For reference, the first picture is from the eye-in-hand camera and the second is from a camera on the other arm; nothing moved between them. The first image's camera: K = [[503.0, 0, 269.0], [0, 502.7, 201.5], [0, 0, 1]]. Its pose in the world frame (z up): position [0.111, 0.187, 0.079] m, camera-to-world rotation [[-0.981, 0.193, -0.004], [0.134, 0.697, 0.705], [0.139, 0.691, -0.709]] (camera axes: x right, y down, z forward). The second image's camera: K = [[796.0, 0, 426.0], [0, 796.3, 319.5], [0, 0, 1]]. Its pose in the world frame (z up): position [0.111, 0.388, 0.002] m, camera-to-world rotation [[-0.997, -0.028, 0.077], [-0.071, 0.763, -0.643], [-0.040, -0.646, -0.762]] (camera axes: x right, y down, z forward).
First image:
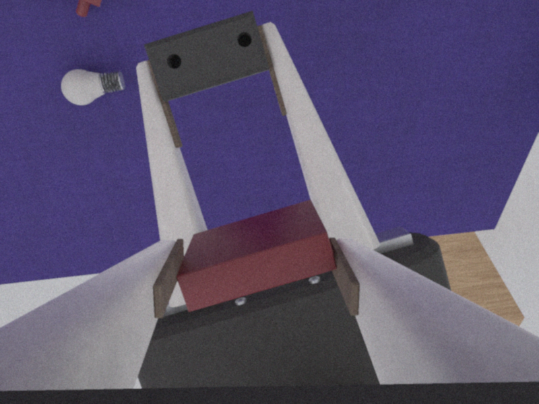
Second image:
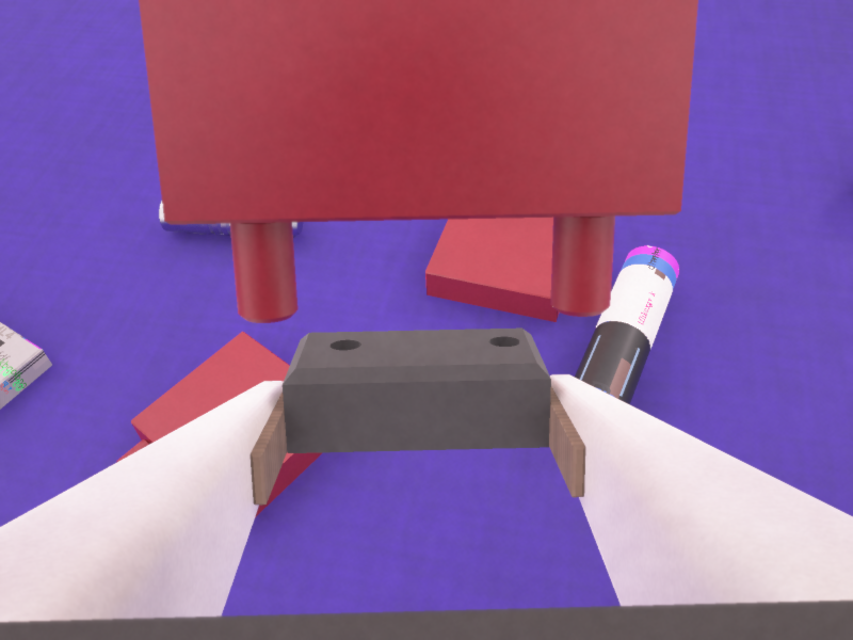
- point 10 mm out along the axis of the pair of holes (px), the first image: (207, 48)
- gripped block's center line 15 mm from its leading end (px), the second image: (422, 162)
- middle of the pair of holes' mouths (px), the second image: (425, 343)
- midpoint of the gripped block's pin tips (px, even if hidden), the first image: (256, 223)
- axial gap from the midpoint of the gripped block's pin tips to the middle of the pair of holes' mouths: 28.4 mm
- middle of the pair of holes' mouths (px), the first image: (209, 50)
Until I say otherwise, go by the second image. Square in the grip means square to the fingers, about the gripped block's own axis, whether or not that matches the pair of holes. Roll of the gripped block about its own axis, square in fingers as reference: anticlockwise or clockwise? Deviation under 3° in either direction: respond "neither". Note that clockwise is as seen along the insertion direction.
anticlockwise
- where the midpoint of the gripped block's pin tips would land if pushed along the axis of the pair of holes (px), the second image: (428, 555)
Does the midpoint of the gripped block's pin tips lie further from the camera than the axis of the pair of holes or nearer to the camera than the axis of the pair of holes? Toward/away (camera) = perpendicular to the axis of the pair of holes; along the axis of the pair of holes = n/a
nearer
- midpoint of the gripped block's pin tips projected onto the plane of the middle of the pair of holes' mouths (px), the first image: (256, 207)
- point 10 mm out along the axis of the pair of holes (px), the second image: (424, 294)
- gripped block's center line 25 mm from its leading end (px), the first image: (256, 242)
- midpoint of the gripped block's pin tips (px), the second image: (424, 312)
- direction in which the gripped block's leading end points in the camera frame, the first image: [-0.03, -0.22, 0.98]
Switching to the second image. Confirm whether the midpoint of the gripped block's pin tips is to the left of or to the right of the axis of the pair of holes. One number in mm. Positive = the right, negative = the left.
0.0
